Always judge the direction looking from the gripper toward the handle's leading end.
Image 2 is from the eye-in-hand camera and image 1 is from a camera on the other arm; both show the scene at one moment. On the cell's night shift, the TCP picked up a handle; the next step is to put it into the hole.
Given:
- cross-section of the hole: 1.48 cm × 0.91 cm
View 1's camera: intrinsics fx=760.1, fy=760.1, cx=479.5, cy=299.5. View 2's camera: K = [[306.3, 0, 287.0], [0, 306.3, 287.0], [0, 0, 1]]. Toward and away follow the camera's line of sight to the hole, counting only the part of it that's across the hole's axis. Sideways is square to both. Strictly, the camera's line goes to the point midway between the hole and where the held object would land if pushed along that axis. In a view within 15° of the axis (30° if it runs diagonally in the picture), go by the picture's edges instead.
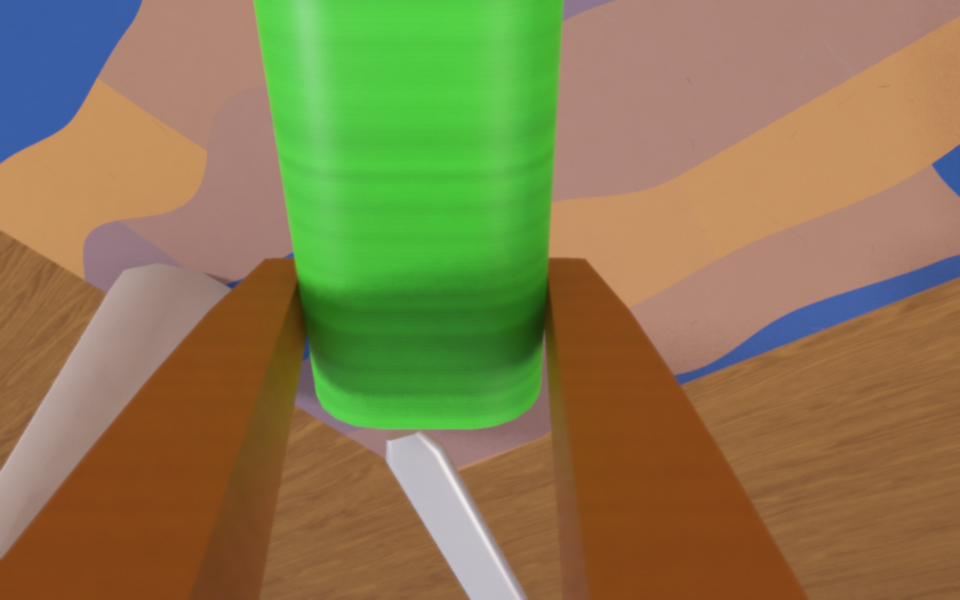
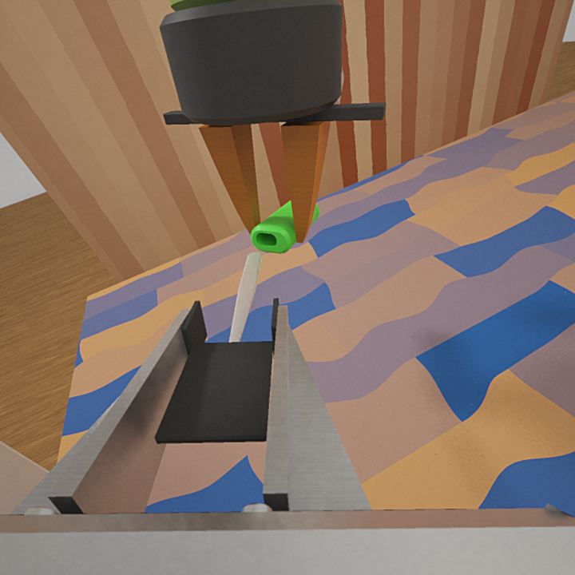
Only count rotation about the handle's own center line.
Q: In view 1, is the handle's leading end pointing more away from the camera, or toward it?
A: toward
